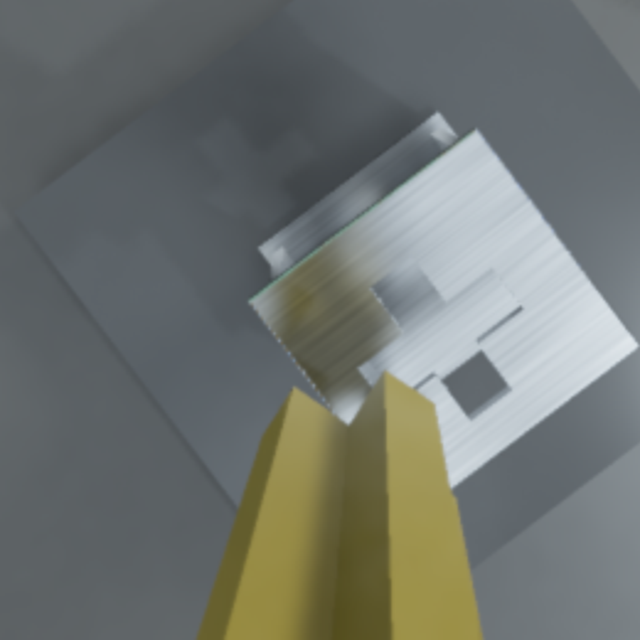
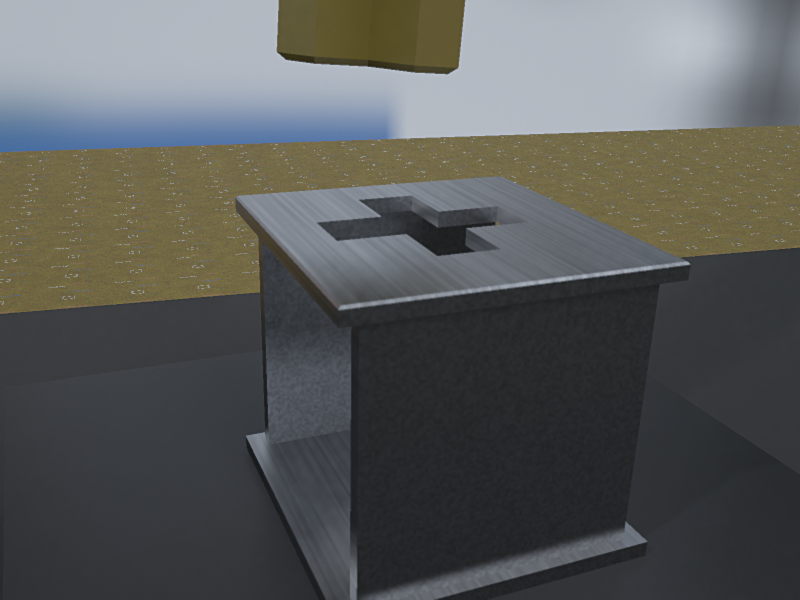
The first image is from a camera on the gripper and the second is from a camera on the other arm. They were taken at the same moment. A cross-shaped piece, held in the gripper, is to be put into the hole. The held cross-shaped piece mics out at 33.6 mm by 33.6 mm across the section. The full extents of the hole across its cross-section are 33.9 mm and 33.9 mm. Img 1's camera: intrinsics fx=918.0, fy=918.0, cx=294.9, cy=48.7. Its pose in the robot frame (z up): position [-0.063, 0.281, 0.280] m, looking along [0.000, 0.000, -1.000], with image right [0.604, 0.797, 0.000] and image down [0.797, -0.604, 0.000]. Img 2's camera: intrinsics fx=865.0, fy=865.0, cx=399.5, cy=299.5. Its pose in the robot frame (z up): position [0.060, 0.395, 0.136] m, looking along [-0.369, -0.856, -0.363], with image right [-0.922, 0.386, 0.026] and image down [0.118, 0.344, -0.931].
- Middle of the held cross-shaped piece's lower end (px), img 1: (358, 463)
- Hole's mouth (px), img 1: (441, 338)
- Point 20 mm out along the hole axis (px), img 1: (458, 374)
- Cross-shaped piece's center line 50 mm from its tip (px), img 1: (350, 631)
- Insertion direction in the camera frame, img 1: [0.00, 0.00, 1.00]
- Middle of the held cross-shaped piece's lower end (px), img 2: (370, 65)
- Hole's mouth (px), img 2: (423, 222)
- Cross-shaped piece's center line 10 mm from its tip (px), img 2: (374, 7)
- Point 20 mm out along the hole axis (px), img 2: (427, 100)
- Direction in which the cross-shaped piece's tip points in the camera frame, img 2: [-0.08, 0.95, 0.29]
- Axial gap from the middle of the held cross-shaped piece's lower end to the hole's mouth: 22.7 mm
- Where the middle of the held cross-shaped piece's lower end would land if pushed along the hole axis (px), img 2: (368, 189)
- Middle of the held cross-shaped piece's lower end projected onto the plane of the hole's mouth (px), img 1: (350, 412)

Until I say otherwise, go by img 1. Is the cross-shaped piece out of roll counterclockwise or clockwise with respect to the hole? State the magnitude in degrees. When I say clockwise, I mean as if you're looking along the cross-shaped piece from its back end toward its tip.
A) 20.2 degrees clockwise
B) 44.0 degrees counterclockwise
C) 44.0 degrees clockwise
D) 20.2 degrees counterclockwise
D

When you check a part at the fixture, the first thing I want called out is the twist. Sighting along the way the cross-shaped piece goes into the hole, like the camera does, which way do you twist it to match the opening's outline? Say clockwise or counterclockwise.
clockwise

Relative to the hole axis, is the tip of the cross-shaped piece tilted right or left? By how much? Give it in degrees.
Right, 4.2 degrees

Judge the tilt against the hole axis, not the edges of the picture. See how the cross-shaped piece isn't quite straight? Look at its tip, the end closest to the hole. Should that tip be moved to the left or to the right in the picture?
Left

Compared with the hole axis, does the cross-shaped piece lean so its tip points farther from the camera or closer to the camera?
Farther

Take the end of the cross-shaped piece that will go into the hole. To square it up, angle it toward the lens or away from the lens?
Toward the lens

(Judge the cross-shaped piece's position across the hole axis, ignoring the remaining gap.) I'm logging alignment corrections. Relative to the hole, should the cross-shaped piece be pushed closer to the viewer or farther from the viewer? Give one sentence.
It should be pushed closer to the viewer.

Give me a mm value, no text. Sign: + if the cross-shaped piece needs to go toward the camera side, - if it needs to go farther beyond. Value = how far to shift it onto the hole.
8.8

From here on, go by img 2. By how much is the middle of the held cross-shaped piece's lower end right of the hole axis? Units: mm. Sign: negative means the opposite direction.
-9.8

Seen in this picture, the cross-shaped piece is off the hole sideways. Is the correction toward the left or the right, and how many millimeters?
Toward the right, 9.8 mm

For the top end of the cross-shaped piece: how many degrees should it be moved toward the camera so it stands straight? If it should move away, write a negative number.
+4.3°

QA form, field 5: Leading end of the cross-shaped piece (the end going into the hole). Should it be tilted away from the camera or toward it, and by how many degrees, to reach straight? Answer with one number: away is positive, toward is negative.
4.3°
